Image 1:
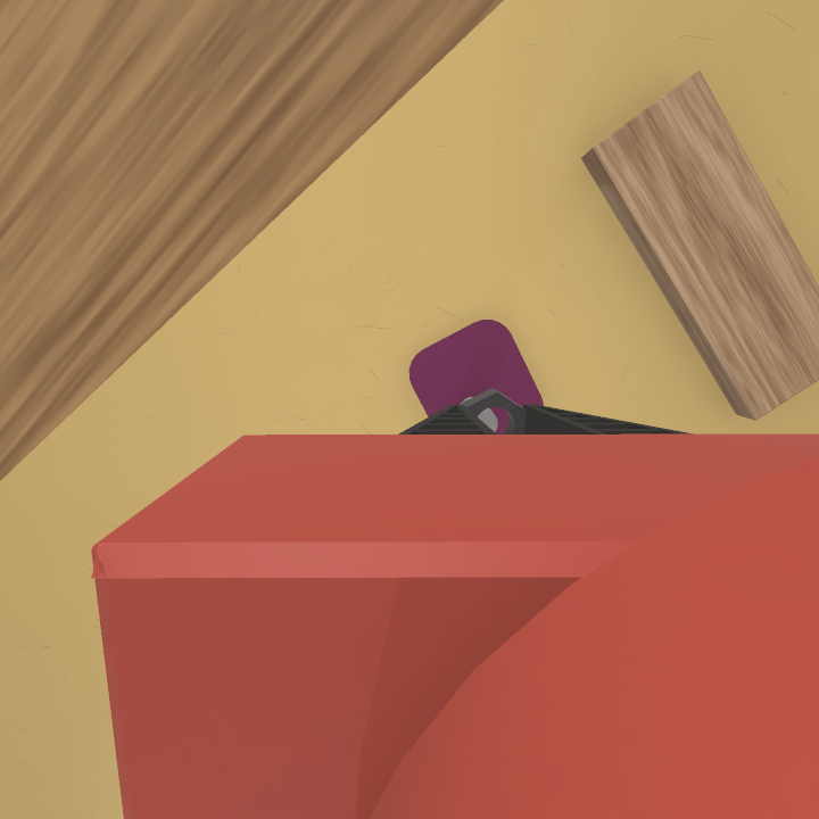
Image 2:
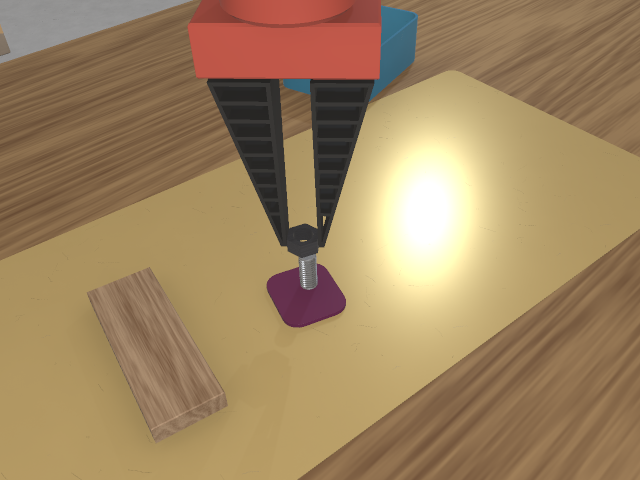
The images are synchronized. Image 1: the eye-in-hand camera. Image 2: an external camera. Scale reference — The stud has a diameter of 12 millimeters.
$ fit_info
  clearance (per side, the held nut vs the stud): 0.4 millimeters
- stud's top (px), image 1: (481, 424)
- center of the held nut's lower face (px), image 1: (489, 420)
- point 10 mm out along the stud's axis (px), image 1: (485, 430)
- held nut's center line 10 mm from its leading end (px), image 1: (494, 426)
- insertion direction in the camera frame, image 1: [0.00, -0.19, 0.98]
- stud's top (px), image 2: (307, 254)
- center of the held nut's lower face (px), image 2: (303, 246)
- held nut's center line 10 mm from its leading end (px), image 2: (303, 234)
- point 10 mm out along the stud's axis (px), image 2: (306, 242)
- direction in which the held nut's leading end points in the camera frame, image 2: [0.02, 0.75, 0.66]
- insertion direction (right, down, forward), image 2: [0.02, 0.75, 0.66]
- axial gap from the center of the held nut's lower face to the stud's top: 0.0095 m
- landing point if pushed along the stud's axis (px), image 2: (304, 257)
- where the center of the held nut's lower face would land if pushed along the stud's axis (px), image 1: (485, 415)
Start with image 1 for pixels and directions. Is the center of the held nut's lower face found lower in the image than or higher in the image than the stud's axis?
higher
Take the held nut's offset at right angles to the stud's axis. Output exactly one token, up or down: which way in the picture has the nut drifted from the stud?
up
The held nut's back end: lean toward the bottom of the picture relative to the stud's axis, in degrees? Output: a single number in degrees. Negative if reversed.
0
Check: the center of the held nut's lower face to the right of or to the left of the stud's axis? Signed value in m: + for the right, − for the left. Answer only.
+0.0014
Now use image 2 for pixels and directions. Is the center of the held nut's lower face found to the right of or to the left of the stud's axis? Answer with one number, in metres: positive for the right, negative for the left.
-0.0018
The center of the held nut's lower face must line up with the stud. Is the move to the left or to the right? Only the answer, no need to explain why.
right
